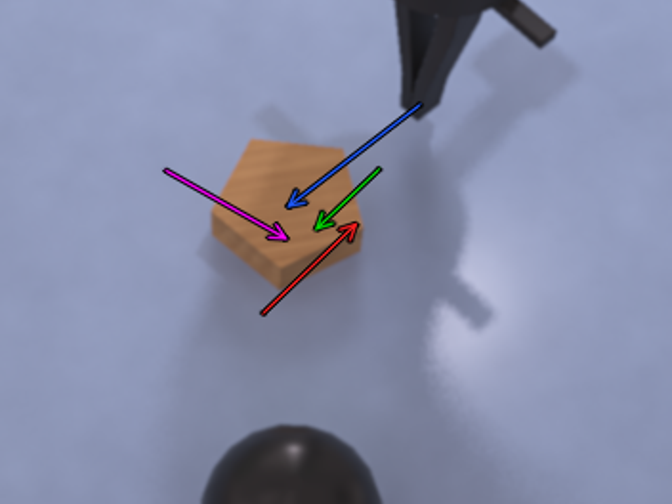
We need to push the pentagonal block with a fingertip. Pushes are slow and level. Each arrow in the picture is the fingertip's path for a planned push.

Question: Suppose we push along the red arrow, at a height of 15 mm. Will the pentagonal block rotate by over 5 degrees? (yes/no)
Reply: yes
